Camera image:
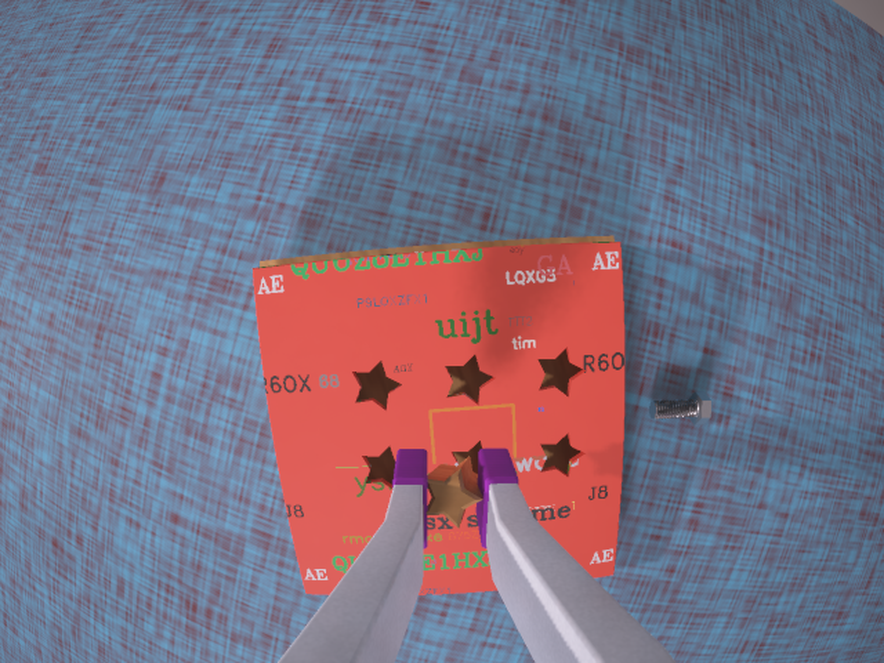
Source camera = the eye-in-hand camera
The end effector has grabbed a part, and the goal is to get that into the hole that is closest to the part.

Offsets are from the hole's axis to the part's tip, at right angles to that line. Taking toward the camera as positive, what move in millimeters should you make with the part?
-7 mm
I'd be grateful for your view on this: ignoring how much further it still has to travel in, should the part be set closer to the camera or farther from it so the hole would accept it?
farther
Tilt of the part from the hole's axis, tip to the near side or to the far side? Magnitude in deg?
Far side, 18°
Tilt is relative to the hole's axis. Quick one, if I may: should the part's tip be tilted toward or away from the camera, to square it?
Toward
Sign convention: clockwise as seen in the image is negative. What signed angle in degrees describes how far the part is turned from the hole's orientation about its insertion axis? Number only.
-5
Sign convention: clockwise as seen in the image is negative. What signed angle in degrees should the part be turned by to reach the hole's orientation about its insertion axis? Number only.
5
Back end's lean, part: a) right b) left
b
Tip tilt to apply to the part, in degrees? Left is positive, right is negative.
+4°
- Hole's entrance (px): x=473, y=464
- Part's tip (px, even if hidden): x=461, y=478
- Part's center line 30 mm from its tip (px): x=451, y=496
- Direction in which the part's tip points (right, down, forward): [0.12, 0.17, 0.98]
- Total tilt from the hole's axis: 18°
